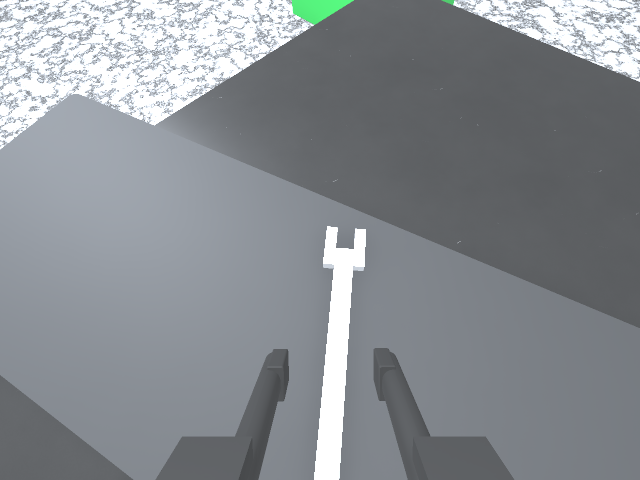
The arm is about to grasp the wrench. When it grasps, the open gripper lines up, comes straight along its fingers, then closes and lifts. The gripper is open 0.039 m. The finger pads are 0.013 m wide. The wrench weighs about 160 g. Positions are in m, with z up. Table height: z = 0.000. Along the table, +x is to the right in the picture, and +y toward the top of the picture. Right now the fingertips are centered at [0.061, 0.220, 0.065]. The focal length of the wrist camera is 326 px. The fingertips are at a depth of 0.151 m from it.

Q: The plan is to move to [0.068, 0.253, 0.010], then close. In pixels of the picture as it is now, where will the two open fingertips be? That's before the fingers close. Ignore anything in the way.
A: [310, 322] and [370, 322]

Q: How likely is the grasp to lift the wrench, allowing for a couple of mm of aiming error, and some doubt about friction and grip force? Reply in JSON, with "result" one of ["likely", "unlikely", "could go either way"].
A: {"result": "likely"}

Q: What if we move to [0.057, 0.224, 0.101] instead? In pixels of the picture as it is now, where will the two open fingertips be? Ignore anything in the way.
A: [267, 340] and [372, 339]

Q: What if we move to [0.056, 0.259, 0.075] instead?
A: [280, 278] and [359, 277]
